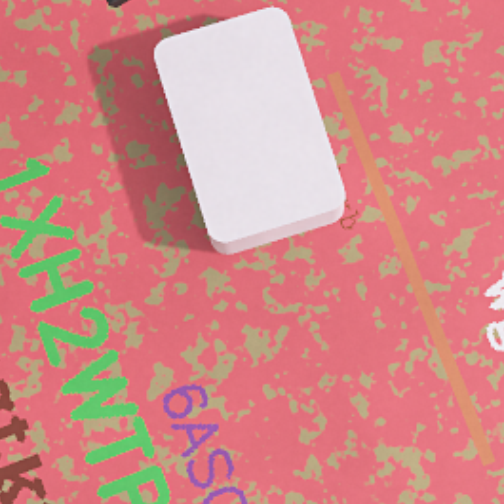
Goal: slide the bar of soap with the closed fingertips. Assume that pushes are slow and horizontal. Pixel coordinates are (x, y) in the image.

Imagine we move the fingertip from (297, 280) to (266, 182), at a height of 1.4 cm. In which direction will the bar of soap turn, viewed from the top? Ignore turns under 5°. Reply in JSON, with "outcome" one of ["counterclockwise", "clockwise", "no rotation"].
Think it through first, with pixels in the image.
In the image, it goes mostly up.
The center of mass is at (250, 131).
The push's line passes through the center of mass.
Pushing up, through the center of mass, slides it with almost no turn.
Answer: {"outcome": "no rotation"}
